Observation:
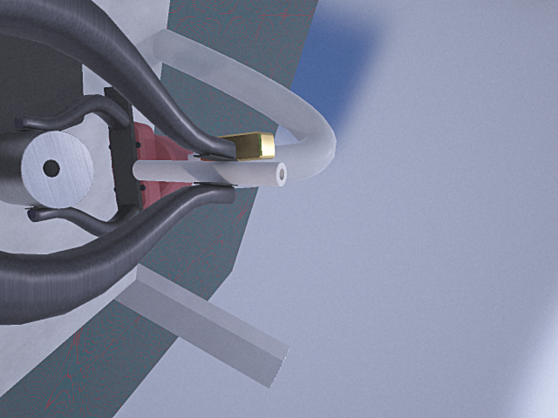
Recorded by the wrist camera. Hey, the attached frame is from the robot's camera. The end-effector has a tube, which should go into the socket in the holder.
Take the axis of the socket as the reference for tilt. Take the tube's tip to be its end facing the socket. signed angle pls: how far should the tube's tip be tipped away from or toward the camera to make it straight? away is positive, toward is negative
-2°
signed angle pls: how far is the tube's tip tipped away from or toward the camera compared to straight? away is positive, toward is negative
+2°
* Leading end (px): (140, 170)
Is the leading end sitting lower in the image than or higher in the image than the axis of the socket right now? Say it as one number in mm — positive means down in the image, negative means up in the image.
-1
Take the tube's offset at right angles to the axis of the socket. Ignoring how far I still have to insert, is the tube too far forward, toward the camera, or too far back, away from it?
It's too far forward.
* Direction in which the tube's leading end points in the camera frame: [-0.90, -0.06, 0.42]
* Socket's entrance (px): (51, 168)
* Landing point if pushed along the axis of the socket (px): (47, 166)
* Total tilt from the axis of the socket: 2 degrees
